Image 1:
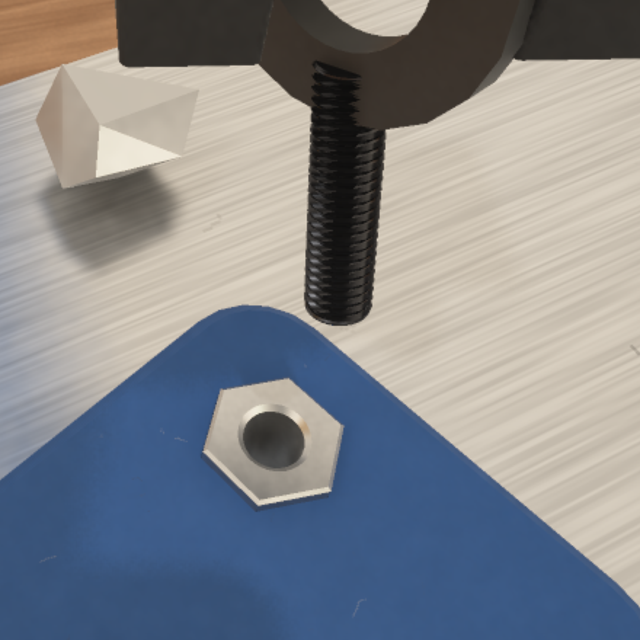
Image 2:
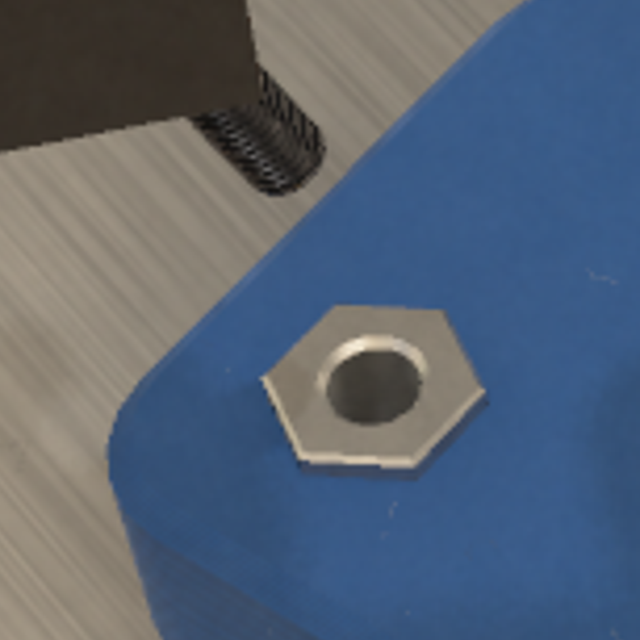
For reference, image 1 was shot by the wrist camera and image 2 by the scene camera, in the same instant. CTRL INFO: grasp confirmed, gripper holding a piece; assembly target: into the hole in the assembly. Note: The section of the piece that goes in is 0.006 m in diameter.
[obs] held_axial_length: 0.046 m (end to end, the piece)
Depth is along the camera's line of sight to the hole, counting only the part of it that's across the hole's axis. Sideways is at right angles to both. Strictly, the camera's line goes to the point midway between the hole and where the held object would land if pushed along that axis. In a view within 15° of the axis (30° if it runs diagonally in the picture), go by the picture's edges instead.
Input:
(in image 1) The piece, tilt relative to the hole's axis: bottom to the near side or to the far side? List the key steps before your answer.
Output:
Bottom at [337, 306]
20 mm back along its center line: [349, 110]
If it were straight, that would be at [395, 161]
The difference has a component of 44.9 px to the far side
At about 9.51 px/mm, that's 44.9 / 9.51 = 4.7 mm
Its rear end leans asin(4.7 / 20) = 14° that way, so its bottom points to the near side
Answer: Near side
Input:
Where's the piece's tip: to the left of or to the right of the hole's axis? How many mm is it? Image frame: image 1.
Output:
1.0 mm right
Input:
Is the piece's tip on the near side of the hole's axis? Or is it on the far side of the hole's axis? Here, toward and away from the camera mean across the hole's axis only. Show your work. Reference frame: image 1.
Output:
Image 1: bottom at [337, 306], hole at [274, 436]
Image 2: bottom at [285, 158], hole at [372, 380]
Let g be the gap along the axis, d the offset away from image 1's camera, and s the offset to the right in image 1
s ≈ 1.0 mm
In image 1 it looks 12.9 mm out along the axis: 0.46 g + 0.89 d - 0.01 s = 12.9
In image 2 it looks -2.3 mm across the axis (right is positive): -0.9 d + 0.45 s = -2.3
Solving: g = 22.2 mm, d = 3.1 mm
Answer: Far side
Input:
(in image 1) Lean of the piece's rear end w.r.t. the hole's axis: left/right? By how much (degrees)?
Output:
13° left
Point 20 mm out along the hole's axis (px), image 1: [310, 341]
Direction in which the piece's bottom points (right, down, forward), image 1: [0.11, 0.81, 0.57]
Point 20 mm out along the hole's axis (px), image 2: [331, 198]
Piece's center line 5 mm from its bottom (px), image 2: [252, 122]
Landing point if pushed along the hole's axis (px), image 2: [333, 361]
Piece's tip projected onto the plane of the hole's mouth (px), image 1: [293, 416]
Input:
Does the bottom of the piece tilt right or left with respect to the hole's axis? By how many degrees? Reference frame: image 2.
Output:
18° right
